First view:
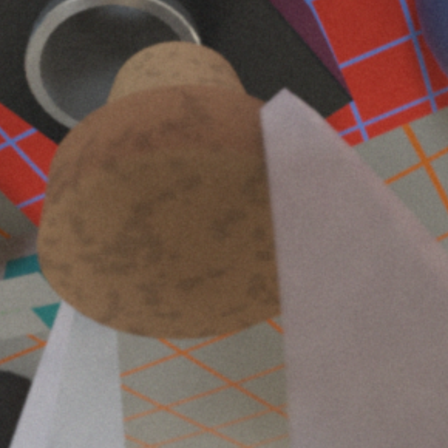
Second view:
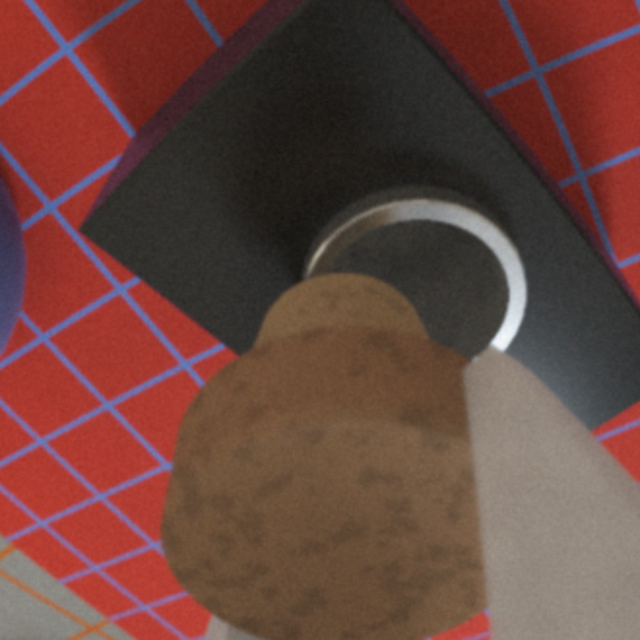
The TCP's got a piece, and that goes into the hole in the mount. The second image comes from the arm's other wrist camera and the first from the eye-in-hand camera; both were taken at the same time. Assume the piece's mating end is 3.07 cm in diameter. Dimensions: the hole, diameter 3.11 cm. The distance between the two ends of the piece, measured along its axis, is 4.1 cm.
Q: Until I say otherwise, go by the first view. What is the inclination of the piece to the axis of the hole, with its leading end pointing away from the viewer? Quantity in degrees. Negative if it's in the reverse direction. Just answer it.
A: 0
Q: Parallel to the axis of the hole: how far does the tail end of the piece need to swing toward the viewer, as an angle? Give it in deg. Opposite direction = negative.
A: 0
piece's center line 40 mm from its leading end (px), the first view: (187, 262)
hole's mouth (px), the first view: (114, 71)
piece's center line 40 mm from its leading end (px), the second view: (351, 553)
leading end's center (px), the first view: (176, 96)
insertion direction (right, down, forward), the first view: [0.01, -0.68, 0.73]
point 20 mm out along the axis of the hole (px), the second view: (431, 381)
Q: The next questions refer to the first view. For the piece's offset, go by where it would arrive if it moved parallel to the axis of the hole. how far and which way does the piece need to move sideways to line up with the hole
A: 12.3 mm left
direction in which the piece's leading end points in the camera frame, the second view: [0.01, -0.68, 0.73]
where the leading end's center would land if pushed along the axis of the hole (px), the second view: (340, 308)
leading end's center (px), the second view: (341, 343)
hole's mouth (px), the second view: (416, 304)
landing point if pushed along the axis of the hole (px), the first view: (174, 68)
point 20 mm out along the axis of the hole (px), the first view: (109, 133)
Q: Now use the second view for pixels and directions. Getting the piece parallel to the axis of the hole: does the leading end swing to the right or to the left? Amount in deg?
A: 0 degrees
